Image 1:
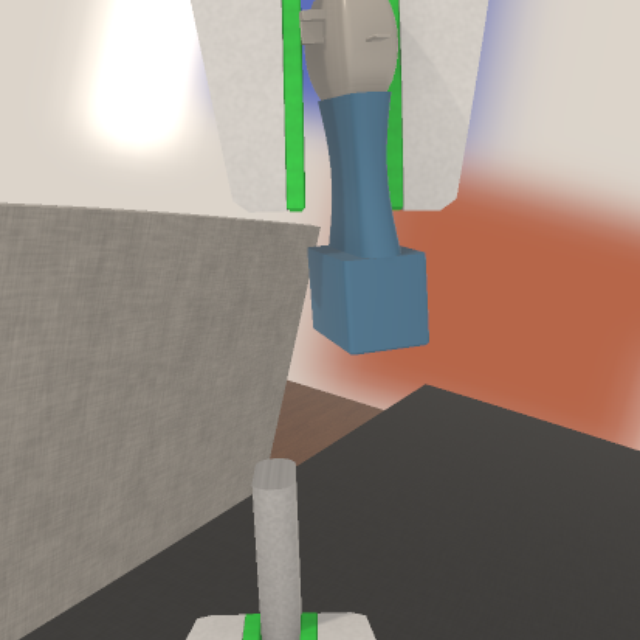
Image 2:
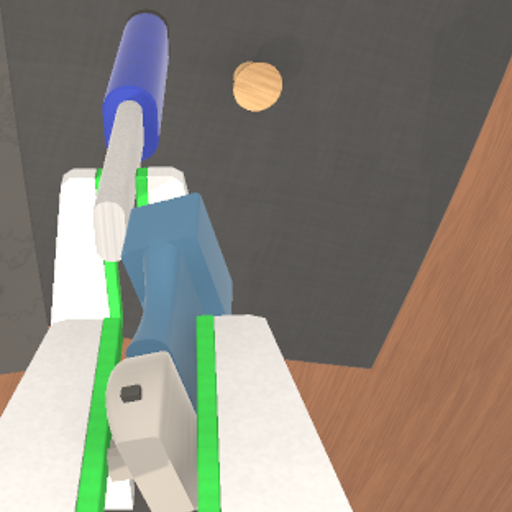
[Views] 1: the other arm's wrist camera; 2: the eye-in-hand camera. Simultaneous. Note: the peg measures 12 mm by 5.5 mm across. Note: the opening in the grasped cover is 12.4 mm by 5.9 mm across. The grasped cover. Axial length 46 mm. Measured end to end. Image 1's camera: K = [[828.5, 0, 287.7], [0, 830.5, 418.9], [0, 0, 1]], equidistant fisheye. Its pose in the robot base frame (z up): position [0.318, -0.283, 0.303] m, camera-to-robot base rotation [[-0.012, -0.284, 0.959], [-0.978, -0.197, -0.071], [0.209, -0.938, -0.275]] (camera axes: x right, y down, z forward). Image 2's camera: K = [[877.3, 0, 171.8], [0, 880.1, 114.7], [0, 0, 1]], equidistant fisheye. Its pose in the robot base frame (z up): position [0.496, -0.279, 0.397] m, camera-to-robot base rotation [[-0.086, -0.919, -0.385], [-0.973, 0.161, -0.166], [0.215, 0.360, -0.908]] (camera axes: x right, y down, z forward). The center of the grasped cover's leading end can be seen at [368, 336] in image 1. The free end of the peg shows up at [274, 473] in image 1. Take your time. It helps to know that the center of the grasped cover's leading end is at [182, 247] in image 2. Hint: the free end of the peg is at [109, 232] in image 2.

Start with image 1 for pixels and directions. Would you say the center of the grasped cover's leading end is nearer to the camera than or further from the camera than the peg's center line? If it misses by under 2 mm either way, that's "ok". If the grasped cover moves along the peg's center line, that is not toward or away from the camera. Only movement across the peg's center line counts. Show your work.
Image 1: leading end at [368, 336], peg at [274, 473]
Image 2: leading end at [182, 247], peg at [109, 232]
Let g be the gap along the axis, d the offset away from image 1's camera, and s the offset to the right in image 1
s ≈ 13.1 mm
In image 1 it looks 17.7 mm out along the axis: 0.94 g + 0.34 d - 0.02 s = 17.7
In image 2 it looks 0.2 mm out along the axis: 0.52 g - 0.83 d - 0.2 s = 0.2
Solving: g = 16.6 mm, d = 7.0 mm
=> Further

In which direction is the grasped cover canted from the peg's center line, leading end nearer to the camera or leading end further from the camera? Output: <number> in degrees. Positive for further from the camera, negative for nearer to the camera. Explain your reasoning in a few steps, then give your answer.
Leading end at [368, 336]
30 mm back along its center line: [353, 111]
If it were straight, that would be at [361, 112]
The difference has a component of 0.9 px nearer to the camera
At about 0.73 px/mm, that's 0.9 / 0.73 = 1.2 mm
Its rear end leans asin(1.2 / 30) = 2° that way, so its leading end points further from the camera
=> +2

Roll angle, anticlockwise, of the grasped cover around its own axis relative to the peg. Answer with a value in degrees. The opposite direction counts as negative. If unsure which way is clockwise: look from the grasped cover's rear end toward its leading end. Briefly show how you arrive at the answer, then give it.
Across its leading end, its midline runs from [329, 341] to [405, 331]
Matched to the peg, that would run from [328, 339] to [408, 333]
So it's rolled about 16° anticlockwise
=> +16

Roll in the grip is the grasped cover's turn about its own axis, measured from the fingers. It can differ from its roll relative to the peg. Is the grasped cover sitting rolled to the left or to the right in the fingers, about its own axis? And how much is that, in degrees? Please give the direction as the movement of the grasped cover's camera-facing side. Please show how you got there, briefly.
Across its leading end, its midline runs from [329, 341] to [405, 331]
Square in the fingers, that would run from [328, 339] to [408, 333]
So it's rolled about 16° to the right
=> Right, 16 degrees

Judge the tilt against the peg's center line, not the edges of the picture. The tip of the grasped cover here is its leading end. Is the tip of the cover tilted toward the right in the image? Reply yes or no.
yes
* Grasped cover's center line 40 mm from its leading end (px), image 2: [160, 440]
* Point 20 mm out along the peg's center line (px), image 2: [97, 298]
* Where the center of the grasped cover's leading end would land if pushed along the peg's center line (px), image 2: [184, 195]
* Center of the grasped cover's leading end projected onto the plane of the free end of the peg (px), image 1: [370, 453]
